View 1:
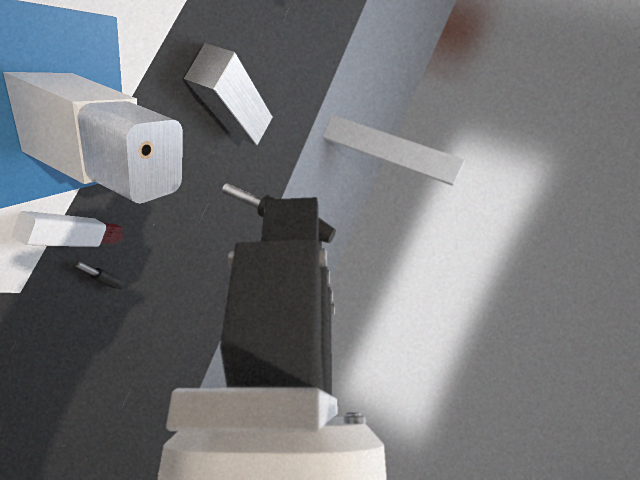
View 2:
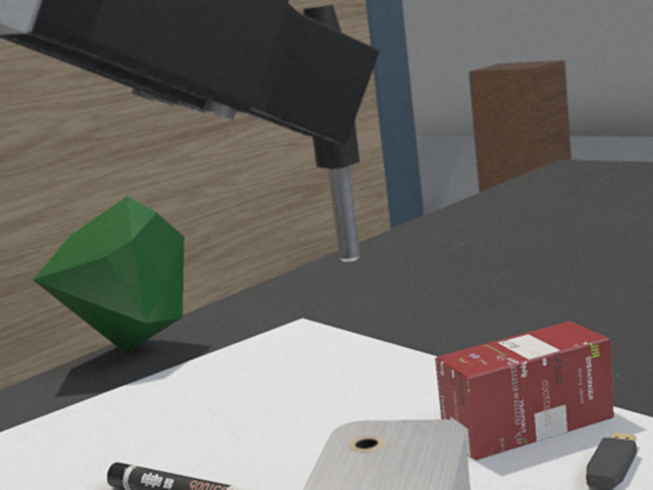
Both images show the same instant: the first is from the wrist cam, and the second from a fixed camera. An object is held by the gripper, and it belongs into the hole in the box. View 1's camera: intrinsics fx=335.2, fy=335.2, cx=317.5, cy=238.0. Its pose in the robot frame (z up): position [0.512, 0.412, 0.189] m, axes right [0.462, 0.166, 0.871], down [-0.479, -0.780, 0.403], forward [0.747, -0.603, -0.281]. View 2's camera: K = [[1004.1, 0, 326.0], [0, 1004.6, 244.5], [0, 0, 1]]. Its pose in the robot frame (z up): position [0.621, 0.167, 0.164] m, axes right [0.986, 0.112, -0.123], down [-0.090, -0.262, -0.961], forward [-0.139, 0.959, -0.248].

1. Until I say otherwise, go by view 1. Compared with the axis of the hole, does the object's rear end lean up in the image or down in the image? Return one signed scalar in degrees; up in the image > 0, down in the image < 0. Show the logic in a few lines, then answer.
Tip at (224, 187)
30 mm back along its center line: (292, 218)
If it were straight, that would be at (292, 218)
The difference has a component of 0.3 px up in the image
At about 2.85 px/mm, that's 0.3 / 2.85 = 0.1 mm
Its rear end leans asin(0.1 / 30) = 0° that way
So: 0
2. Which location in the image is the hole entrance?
(146, 150)
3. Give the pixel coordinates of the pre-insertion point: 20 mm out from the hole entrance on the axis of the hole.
(184, 167)
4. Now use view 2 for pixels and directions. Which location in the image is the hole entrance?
(366, 443)
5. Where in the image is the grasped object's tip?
(350, 259)
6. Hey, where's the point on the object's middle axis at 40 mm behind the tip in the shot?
(322, 40)
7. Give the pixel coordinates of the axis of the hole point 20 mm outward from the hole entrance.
(354, 348)
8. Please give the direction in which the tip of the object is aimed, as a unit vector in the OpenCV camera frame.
[0.13, 0.96, 0.24]
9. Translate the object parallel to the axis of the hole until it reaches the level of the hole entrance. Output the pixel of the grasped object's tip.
(373, 448)
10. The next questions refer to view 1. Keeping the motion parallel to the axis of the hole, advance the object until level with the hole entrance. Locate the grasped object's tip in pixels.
(150, 154)
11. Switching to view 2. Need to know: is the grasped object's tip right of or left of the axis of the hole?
Right
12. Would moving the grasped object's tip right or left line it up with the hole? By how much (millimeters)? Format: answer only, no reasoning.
Left, 1.2 mm
